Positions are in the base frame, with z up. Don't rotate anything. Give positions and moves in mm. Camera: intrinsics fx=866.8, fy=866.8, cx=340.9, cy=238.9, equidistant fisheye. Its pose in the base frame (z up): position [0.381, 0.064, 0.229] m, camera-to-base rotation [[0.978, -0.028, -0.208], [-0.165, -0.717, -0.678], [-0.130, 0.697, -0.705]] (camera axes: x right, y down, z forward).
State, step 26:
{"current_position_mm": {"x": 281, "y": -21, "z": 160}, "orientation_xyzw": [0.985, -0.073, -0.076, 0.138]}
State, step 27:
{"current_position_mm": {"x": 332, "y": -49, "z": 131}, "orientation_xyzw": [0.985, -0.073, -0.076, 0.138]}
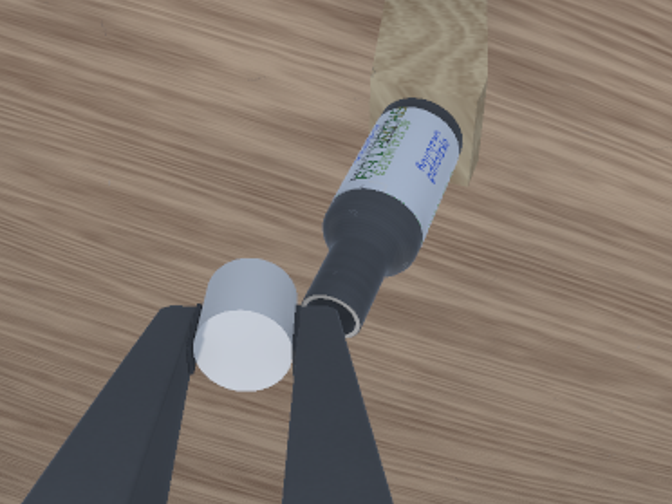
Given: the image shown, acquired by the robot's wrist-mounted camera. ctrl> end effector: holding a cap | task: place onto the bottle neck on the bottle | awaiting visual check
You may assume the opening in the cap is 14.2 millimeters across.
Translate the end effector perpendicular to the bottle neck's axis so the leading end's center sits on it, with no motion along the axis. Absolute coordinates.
{"x": 345, "y": -55, "z": 134}
